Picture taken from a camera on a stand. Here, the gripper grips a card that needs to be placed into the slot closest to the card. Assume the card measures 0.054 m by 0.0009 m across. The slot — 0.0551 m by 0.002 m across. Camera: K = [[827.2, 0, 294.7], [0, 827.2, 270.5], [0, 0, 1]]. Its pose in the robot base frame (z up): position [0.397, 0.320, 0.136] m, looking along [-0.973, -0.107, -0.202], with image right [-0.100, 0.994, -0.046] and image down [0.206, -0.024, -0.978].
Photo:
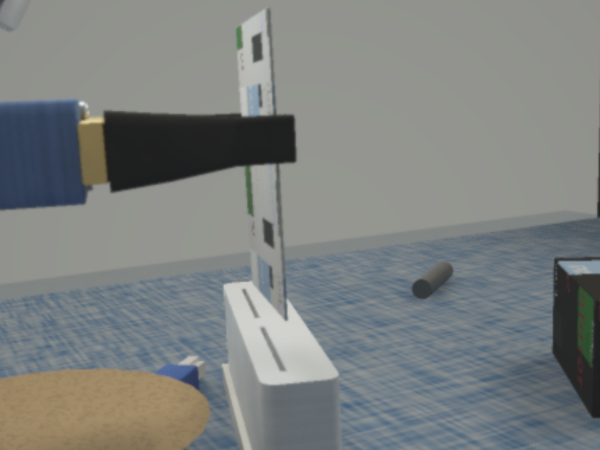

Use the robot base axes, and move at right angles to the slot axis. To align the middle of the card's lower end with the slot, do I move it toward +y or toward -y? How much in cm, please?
0.29 cm -y
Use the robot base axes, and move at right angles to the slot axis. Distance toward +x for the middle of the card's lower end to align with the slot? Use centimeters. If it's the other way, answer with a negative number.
-2.22
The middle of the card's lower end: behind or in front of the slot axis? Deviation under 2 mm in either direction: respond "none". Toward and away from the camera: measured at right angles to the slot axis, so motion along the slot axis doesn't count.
In front
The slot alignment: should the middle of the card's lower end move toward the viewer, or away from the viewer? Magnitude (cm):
2.24 cm away
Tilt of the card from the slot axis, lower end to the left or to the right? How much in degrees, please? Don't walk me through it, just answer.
0 degrees
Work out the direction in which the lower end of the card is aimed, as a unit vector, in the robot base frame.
[0.00, 0.01, -1.00]
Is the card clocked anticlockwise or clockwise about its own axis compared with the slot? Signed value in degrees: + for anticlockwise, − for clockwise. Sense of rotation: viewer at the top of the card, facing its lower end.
3
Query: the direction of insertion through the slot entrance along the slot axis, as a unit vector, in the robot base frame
[0.00, 0.00, -1.00]
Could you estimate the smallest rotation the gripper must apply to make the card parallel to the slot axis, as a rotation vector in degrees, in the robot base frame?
[0, 0, 0]
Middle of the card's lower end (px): (268, 300)
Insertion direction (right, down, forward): [0.05, 0.98, 0.20]
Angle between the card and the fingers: 90 degrees
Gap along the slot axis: 2.19 cm
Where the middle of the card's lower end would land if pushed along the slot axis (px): (272, 366)
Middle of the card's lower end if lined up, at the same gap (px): (268, 285)
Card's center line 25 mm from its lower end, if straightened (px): (264, 222)
